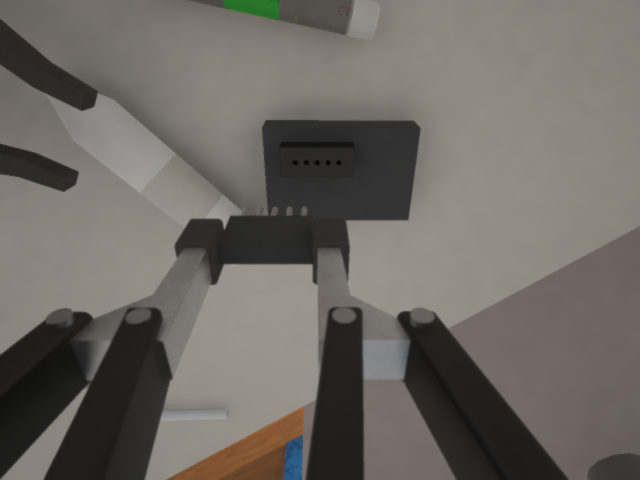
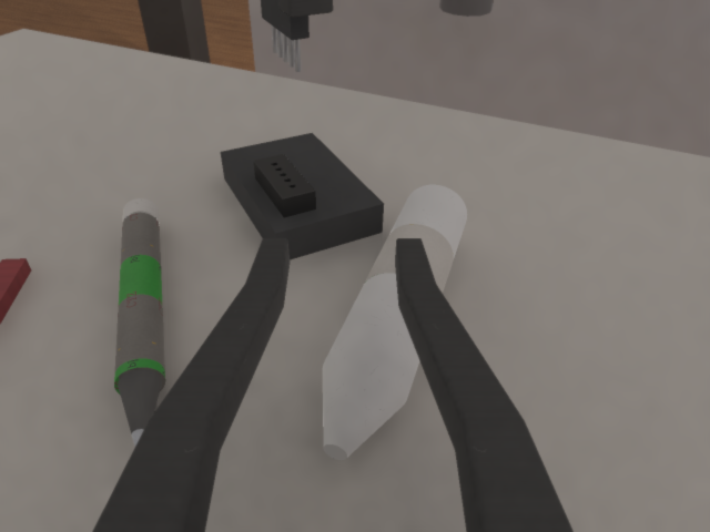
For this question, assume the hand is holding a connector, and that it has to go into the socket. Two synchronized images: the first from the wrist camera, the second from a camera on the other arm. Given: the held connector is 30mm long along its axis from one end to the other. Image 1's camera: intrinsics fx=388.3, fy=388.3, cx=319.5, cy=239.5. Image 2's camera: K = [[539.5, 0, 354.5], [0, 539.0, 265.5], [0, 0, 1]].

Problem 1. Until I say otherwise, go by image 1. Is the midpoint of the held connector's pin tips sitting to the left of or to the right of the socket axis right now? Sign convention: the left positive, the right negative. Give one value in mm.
14.7
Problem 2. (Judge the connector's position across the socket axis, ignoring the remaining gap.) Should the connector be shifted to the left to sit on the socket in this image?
No
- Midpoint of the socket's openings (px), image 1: [317, 163]
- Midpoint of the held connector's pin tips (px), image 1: [275, 209]
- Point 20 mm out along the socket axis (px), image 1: [317, 178]
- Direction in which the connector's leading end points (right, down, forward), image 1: [-0.01, -0.50, 0.87]
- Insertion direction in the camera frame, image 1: [-0.01, -0.50, 0.87]
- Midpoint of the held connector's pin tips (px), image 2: [286, 61]
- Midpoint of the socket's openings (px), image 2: [283, 174]
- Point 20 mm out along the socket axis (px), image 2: [279, 130]
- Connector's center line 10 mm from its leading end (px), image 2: [284, 30]
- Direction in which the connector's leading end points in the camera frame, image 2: [-0.02, 0.77, 0.64]
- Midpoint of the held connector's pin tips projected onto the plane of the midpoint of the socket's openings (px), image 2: [294, 191]
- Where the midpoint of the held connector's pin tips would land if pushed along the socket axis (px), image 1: [285, 161]
